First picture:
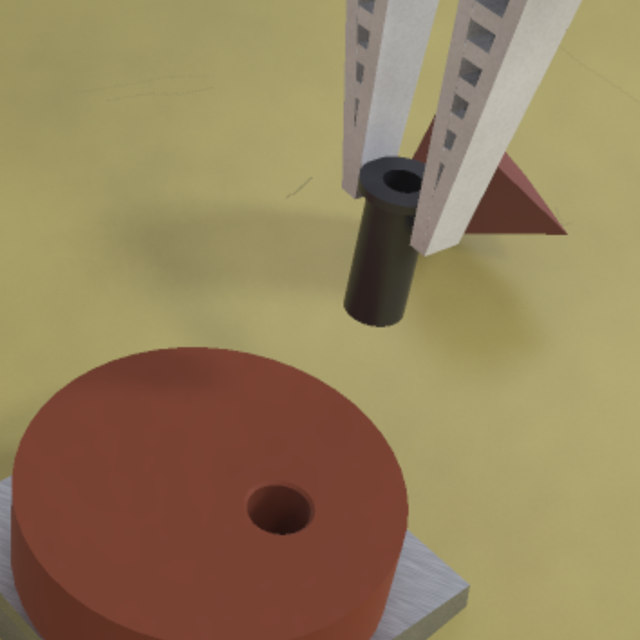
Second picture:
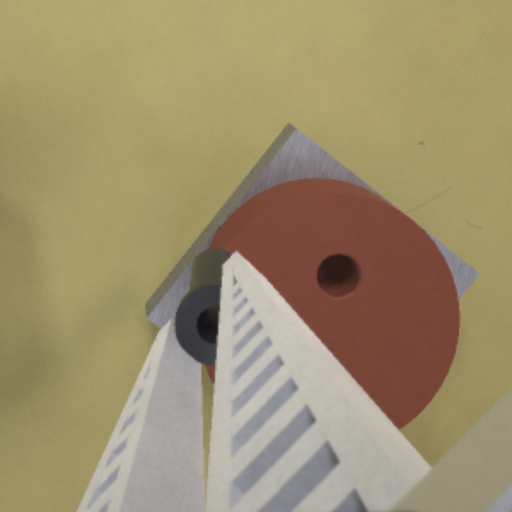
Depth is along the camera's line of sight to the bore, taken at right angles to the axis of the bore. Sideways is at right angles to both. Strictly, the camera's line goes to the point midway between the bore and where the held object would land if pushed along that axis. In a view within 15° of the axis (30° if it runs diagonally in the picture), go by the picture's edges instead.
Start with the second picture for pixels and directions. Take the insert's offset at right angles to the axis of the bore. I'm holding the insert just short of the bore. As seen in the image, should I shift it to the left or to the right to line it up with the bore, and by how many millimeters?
To the right, 31.5 mm

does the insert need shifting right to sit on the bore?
yes

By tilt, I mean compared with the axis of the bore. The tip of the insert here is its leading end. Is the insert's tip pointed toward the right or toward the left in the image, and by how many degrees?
Toward the right, 3°

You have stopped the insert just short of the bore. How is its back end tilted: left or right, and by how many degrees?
Left, 3°

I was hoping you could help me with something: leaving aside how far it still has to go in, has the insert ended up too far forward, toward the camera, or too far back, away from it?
forward

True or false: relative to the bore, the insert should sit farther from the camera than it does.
True
